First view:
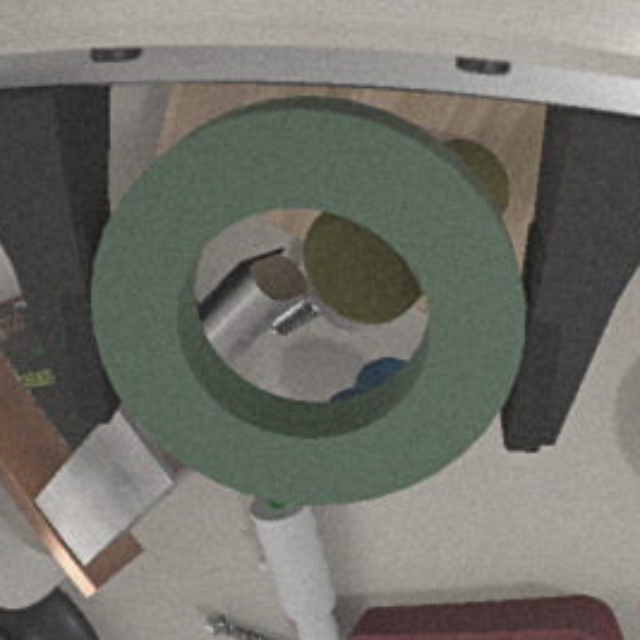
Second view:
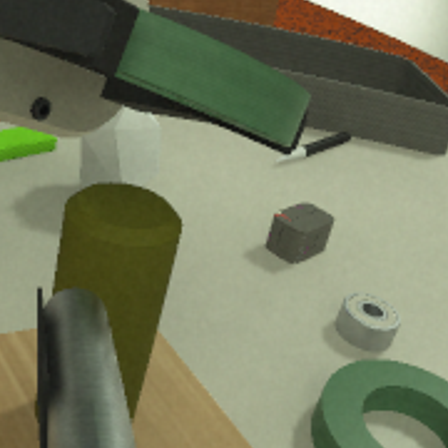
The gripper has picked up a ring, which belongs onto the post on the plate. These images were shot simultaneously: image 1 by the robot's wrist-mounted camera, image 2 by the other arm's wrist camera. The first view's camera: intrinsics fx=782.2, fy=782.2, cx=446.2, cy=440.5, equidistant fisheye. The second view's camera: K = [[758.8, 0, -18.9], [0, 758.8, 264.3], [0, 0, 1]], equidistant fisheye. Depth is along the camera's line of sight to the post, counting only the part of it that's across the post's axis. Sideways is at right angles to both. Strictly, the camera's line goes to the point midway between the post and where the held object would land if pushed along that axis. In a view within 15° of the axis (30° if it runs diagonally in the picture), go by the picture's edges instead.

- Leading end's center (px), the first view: (310, 300)
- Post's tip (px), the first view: (354, 269)
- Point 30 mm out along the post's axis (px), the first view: (245, 358)
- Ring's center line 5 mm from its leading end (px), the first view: (305, 317)
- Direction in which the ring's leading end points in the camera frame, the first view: [-0.02, -0.57, 0.82]
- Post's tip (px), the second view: (125, 204)
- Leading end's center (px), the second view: (139, 84)
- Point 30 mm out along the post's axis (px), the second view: (155, 33)
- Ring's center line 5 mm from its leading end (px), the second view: (150, 56)
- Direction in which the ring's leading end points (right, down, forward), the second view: [-0.34, 0.90, 0.28]
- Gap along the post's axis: 19.7 mm
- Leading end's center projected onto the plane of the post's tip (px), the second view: (121, 189)
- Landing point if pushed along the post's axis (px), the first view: (376, 249)

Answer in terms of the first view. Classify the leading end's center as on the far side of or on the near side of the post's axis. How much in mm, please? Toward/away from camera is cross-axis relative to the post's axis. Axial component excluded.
Near side, 5.4 mm

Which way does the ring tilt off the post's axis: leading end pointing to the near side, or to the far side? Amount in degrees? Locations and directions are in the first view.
Far side, 17.1 deg

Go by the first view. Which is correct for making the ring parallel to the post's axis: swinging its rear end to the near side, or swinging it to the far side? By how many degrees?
Far side, 17.1 deg

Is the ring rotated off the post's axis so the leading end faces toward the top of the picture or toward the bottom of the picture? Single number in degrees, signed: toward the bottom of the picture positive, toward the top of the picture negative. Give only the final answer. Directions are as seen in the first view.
-14.4

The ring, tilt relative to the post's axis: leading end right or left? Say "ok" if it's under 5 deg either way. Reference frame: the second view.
Left

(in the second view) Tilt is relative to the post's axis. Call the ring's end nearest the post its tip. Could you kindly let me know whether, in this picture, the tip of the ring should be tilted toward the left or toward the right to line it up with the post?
The tip should be tilted toward the right.
